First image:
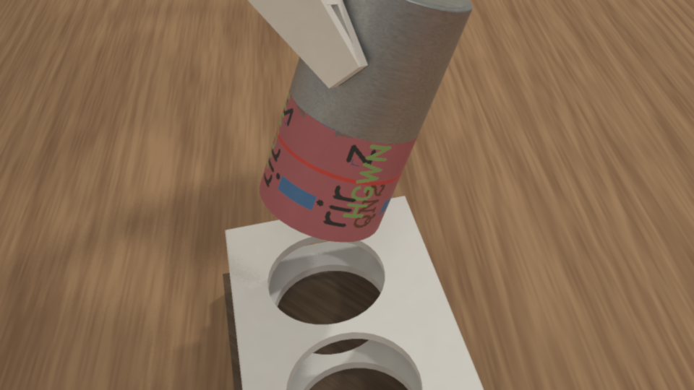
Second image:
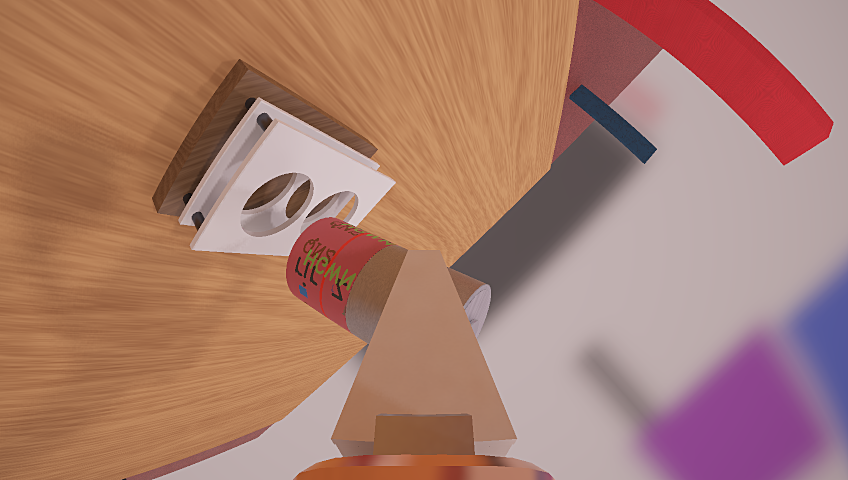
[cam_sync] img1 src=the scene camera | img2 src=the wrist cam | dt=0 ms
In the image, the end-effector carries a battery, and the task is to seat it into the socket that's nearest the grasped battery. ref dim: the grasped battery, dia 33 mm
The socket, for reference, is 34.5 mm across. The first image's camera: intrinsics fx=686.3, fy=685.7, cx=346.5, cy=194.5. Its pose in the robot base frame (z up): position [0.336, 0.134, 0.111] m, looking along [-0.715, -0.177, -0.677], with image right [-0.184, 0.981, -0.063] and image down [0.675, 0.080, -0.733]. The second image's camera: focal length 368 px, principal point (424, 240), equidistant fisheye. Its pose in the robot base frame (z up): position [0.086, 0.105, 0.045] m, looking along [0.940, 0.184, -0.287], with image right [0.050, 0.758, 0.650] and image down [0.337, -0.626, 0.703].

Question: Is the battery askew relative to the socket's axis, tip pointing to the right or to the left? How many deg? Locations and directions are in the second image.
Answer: 18° left

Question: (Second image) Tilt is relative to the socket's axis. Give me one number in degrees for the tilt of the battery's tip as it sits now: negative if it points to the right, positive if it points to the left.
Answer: +18°

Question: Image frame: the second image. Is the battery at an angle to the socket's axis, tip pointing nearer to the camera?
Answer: no

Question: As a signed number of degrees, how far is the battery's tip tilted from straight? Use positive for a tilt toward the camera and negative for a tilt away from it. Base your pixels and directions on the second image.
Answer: -17°

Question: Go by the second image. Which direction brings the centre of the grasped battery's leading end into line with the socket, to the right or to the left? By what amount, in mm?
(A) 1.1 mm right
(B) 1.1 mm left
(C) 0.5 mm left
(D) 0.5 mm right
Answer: B

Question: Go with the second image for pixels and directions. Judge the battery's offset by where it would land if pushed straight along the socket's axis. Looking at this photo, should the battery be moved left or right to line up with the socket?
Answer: It should be moved left.
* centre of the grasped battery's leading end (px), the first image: (320, 203)
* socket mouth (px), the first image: (326, 276)
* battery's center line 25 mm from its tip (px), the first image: (350, 121)
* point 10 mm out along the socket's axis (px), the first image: (323, 253)
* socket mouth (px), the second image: (278, 206)
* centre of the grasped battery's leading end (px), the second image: (320, 259)
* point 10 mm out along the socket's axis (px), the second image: (290, 223)
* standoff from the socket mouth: 30.0 mm
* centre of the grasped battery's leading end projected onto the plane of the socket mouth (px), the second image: (280, 205)
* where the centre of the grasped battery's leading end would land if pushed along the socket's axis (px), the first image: (329, 278)
